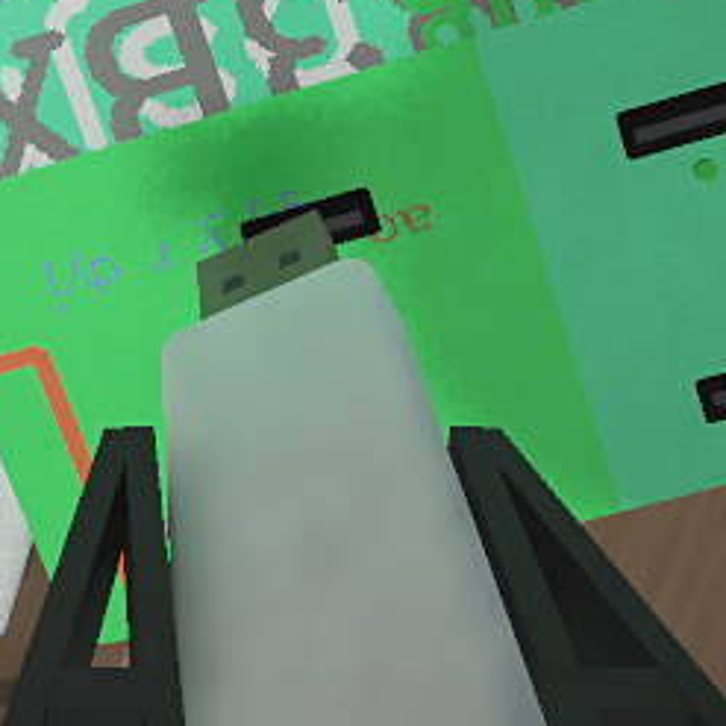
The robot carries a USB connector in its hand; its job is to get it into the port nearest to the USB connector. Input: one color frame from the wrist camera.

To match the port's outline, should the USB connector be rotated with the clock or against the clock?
with
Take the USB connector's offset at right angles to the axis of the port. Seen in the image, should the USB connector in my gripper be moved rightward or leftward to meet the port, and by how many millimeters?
Rightward, 5 mm
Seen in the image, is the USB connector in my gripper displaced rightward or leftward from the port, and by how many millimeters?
Leftward, 5 mm
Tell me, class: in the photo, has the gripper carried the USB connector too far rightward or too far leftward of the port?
It has carried it too far leftward.
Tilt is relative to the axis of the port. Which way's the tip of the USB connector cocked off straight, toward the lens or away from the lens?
Away
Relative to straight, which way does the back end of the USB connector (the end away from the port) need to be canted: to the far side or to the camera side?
Far side
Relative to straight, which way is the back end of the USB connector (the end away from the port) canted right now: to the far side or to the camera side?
Camera side
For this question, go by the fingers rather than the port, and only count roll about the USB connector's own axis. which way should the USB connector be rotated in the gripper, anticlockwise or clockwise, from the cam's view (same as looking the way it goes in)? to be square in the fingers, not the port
clockwise
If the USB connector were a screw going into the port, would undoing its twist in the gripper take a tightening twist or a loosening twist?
It would take a tightening twist of 28 degrees.
